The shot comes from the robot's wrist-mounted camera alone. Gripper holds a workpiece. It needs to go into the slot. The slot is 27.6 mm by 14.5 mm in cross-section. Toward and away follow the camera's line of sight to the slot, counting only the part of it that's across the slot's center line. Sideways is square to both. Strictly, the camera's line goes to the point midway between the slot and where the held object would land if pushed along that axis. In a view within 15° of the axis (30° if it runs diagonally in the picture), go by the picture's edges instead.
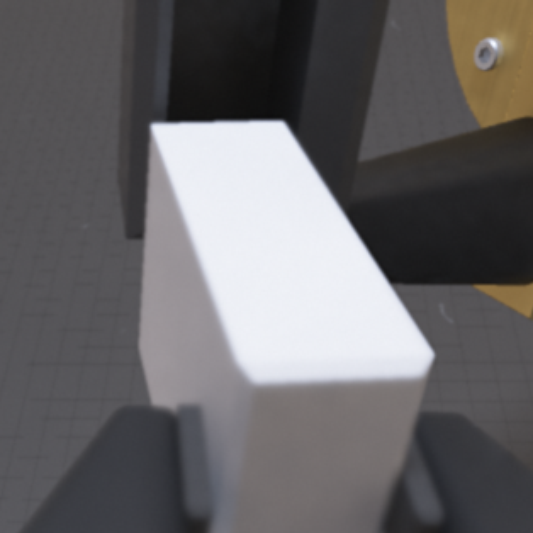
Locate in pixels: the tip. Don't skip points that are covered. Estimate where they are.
(203, 239)
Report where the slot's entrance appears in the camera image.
(239, 62)
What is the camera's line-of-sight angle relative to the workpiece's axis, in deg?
28 deg
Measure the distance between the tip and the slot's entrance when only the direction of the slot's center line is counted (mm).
3.0 mm
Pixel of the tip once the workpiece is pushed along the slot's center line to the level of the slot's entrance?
(200, 227)
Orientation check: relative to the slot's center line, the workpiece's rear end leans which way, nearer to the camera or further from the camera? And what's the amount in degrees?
Further, 1 deg
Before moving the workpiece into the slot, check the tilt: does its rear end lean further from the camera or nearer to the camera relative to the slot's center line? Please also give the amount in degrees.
Further, 1 deg
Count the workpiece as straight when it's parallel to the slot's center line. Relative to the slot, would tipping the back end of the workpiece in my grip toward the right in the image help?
No
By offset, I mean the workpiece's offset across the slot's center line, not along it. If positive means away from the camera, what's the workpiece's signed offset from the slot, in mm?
+15.7 mm
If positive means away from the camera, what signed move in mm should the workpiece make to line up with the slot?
-15.7 mm
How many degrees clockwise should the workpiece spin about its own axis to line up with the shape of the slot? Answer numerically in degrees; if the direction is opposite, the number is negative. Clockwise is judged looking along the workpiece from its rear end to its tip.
0
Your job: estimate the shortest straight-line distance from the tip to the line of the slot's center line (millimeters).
18.4 mm
